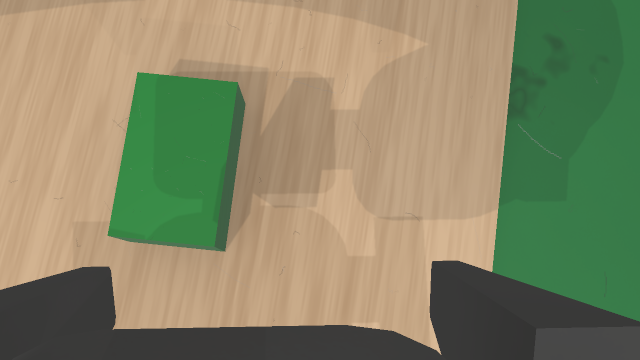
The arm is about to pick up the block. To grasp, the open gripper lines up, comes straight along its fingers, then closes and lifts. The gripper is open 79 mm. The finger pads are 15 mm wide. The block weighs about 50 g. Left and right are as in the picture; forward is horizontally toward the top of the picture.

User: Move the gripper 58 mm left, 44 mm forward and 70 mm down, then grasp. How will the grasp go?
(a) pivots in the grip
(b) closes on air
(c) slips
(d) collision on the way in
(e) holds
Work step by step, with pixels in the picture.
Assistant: Open fingertips: (39, 179) and (241, 176)
Their height above the table: 6 mm
Way in: clear.
The fingers overlap it by 23 mm from their tips.
Width at the pads: 38 mm
Once gripped, the pads press on it head-on.
Weight: about 50 g
Center of mass: (182, 164)
The pads can hold that.
Answer: e

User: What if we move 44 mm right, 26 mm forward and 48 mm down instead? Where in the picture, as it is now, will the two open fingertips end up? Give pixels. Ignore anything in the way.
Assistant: (298, 215) and (524, 212)

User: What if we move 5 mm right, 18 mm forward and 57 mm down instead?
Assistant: (189, 243) and (408, 239)

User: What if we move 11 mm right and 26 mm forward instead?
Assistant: (164, 191) and (468, 187)
